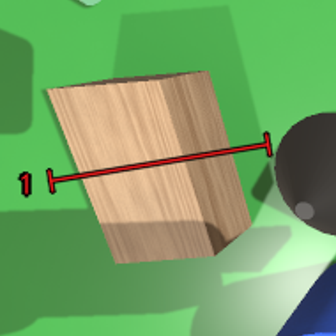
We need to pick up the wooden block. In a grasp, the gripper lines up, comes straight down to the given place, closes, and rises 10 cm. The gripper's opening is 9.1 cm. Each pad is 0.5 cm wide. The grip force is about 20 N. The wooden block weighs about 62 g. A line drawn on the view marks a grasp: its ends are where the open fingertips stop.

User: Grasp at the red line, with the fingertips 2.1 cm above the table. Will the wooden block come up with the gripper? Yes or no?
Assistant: Yes
